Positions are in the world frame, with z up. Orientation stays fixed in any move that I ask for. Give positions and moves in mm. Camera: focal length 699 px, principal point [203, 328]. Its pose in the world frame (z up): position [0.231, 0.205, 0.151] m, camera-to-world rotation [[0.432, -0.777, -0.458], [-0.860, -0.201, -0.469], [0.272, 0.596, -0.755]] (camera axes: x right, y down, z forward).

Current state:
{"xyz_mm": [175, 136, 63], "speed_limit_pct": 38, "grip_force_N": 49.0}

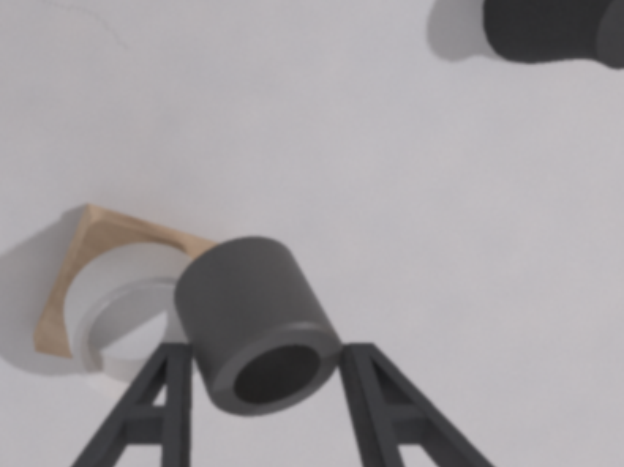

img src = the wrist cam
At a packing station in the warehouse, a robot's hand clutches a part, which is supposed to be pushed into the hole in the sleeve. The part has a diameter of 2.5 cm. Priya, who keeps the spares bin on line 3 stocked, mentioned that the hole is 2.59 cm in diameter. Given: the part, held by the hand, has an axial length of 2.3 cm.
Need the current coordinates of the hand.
[175, 136, 63]
